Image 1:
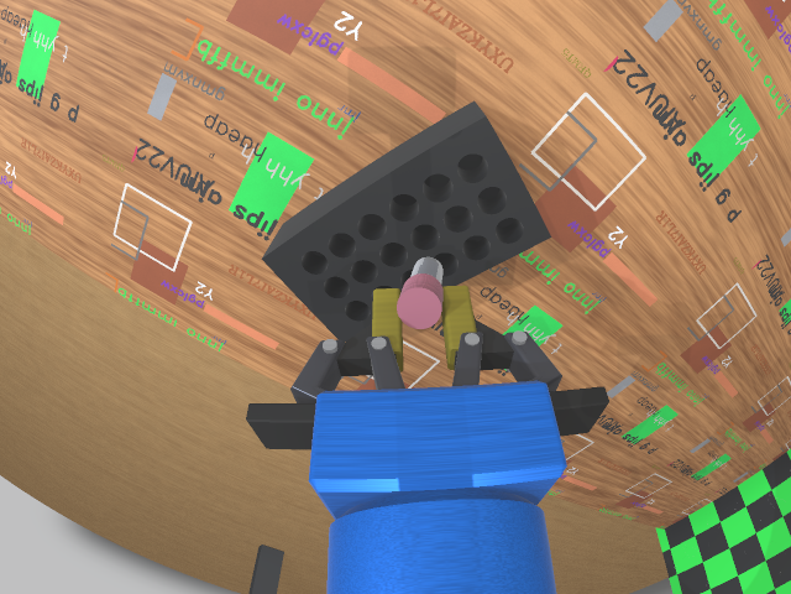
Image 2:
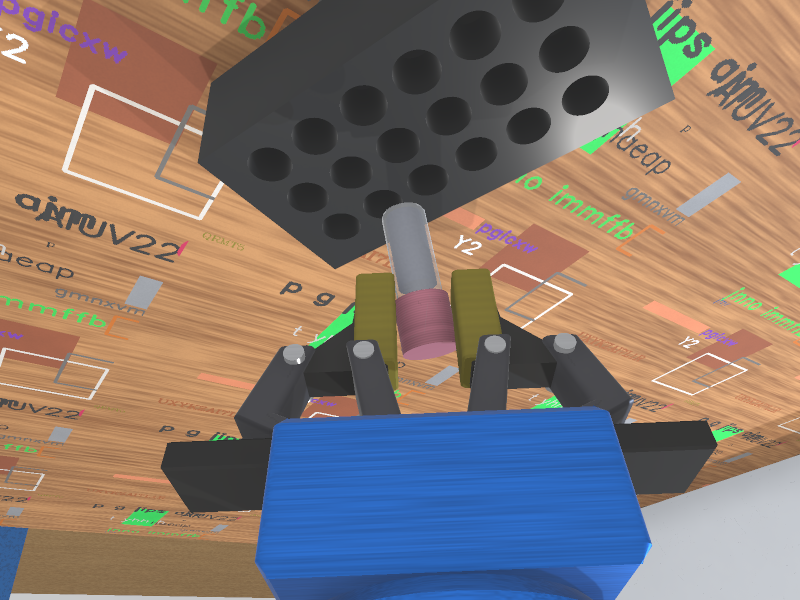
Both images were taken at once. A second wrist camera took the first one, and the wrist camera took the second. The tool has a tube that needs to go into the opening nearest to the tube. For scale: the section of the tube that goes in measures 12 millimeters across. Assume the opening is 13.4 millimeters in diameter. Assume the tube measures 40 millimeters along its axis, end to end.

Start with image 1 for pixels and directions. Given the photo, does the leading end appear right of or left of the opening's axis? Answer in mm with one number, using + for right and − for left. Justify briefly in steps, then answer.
Leading end at [428, 270], opening at [425, 237]
Gap along the axis ≈ 28.0 mm
Pushed straight in, it lands at [427, 238]
Its miss has a component of 2.3 px right
Scale that way ≈ 2.17 px/mm
Offset = 2.3 / 2.17 = 1.1 mm
Answer: 1.1
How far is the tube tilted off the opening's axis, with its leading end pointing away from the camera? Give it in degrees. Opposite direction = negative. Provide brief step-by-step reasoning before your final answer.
Leading end at [428, 270]
30 mm back along its center line: [421, 297]
If it were straight, that would be at [429, 316]
The difference has a component of 17.4 px toward the camera
At about 2.32 px/mm, that's 17.4 / 2.32 = 7.5 mm
Its rear end leans asin(7.5 / 30) = 14° that way, so its leading end points away from the camera
Answer: 14
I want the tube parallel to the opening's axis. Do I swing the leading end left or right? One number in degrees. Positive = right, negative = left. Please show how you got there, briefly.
Leading end at [428, 270]
30 mm back along its center line: [421, 297]
If it were straight, that would be at [429, 316]
The difference has a component of 7.4 px left
At about 2.91 px/mm, that's 7.4 / 2.91 = 2.5 mm
Its rear end leans asin(2.5 / 30) = 5° that way, so its leading end points right
Answer: -5
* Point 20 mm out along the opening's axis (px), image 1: [425, 259]
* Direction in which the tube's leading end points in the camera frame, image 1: [0.13, -0.39, 0.91]
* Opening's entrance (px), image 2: [398, 146]
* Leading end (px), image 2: [402, 212]
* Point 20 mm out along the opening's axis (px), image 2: [404, 193]
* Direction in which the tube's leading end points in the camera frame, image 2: [-0.18, -0.92, 0.35]
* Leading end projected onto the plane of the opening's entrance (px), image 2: [394, 145]
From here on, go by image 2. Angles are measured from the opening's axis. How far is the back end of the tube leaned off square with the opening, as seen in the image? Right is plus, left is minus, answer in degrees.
4°
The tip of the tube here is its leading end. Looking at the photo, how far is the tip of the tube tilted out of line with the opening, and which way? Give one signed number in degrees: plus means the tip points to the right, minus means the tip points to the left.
-4°
